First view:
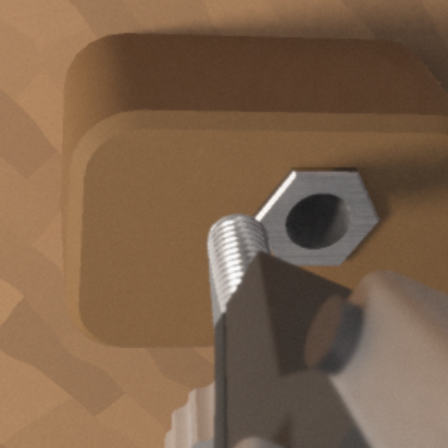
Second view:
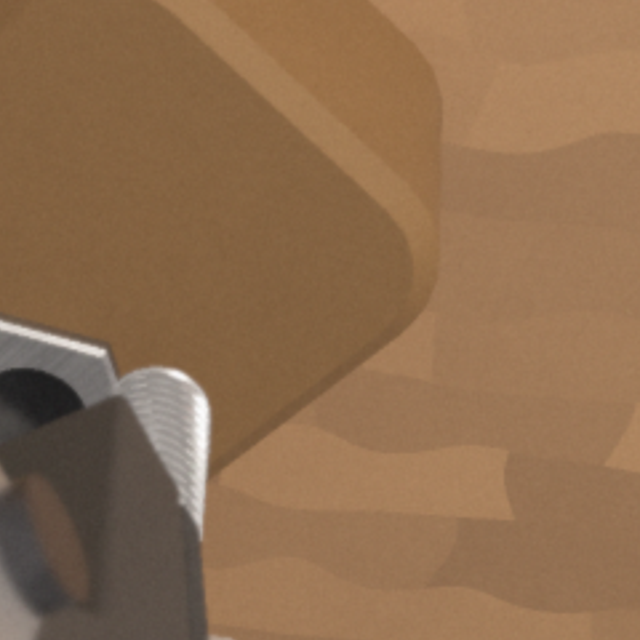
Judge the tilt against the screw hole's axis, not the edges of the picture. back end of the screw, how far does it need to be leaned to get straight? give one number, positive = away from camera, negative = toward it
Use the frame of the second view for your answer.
+5°
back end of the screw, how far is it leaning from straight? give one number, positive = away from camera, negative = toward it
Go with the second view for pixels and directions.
-5°
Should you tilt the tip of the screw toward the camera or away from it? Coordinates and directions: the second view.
toward
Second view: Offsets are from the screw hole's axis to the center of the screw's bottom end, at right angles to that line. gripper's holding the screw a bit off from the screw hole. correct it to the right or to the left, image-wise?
to the left
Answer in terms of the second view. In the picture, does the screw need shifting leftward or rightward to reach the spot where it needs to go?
It needs shifting leftward.
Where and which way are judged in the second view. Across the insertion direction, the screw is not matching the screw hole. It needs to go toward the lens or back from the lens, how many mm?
Back from the lens, 10.2 mm.
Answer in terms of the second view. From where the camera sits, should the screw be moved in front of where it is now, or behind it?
behind
